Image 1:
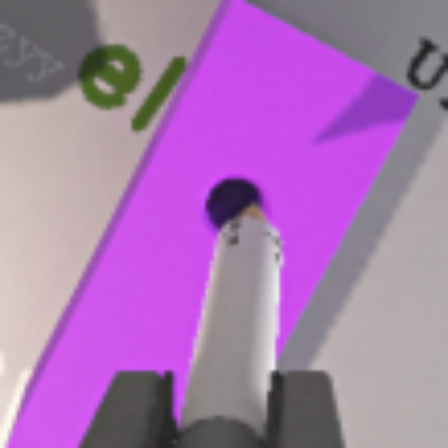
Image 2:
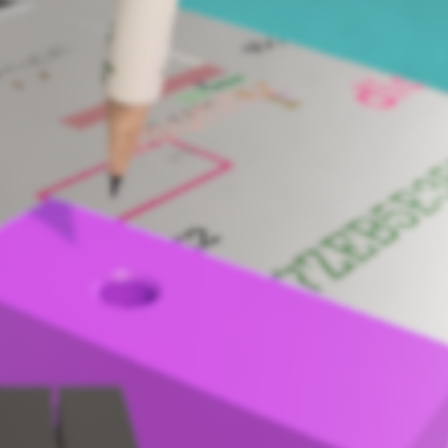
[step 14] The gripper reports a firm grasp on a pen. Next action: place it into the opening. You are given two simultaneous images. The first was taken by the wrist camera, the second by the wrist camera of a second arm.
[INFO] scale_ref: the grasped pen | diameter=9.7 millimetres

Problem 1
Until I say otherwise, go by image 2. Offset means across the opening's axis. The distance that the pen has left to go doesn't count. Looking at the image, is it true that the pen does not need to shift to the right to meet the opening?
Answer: No

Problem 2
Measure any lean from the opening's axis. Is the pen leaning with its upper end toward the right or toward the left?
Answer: Its upper end is leaning toward the right.

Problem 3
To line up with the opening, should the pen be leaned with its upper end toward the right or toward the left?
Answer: Its upper end should be leaned toward the left.

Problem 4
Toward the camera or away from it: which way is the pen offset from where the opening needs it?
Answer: Away

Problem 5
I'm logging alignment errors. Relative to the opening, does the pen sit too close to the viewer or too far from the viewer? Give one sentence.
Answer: It sits too far from the viewer.

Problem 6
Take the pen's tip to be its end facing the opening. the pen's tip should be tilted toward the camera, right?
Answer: yes

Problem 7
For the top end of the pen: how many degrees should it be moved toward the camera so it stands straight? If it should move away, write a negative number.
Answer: -7.1°
